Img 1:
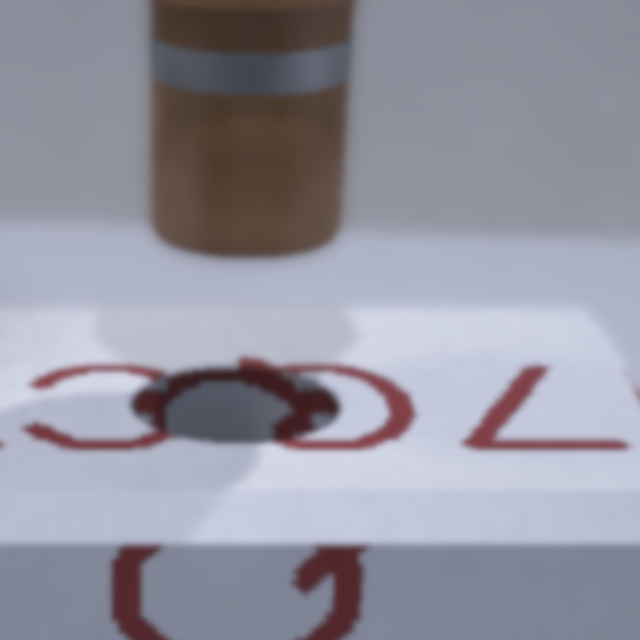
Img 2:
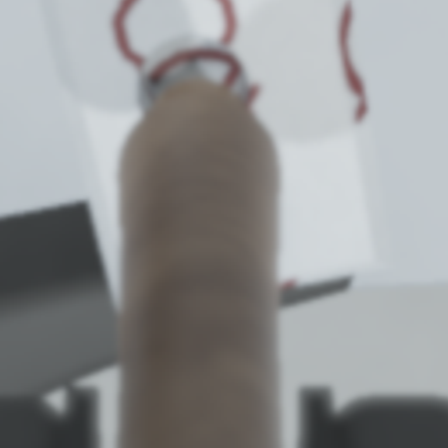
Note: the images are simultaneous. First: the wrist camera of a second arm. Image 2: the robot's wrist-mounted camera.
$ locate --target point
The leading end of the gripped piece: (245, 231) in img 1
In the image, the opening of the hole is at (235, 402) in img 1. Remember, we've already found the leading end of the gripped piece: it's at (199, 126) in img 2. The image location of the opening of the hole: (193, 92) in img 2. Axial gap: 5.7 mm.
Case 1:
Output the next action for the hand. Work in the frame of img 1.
It's lined up and straight, so slide it straight in.
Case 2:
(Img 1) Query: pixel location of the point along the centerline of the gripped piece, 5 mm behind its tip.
(250, 71)
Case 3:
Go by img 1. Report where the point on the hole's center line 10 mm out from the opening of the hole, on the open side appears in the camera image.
(244, 97)
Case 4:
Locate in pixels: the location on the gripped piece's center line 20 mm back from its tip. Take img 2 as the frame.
(199, 264)
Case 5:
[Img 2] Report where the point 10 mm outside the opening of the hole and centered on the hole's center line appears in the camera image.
(193, 151)
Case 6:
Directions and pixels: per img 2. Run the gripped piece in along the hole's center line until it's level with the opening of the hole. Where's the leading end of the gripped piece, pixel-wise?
(199, 93)
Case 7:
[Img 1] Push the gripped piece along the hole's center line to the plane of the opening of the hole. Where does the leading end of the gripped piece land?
(240, 398)
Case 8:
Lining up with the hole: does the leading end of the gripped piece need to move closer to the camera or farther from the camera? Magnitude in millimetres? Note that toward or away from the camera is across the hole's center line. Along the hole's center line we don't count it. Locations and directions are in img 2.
0 mm
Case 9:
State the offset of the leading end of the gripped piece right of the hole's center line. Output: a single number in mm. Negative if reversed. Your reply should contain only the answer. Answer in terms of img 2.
0
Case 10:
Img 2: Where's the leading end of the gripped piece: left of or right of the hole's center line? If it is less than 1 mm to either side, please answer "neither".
neither
